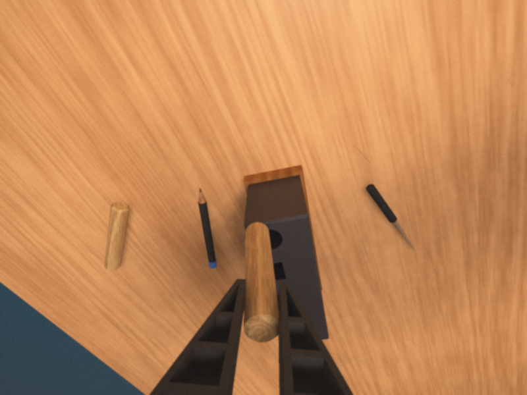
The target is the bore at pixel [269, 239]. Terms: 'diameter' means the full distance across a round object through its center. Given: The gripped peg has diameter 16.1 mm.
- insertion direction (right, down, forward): [0.02, -0.52, 0.85]
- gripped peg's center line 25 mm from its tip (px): (258, 251)
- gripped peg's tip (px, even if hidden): (257, 231)
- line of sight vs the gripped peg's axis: 30°
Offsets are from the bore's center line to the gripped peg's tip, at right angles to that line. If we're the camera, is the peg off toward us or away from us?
toward us
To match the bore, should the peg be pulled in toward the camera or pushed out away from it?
Pushed out
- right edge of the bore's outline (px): (282, 239)
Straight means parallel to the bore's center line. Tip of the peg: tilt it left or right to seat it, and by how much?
Right by 3°
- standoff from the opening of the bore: 1 mm
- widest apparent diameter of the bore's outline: 26 px
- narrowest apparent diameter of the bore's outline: 20 px
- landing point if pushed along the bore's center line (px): (257, 230)
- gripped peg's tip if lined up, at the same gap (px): (269, 240)
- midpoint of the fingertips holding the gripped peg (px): (262, 292)
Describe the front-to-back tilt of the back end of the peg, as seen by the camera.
Leaning toward the camera
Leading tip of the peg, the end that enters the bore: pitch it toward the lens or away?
Toward the lens
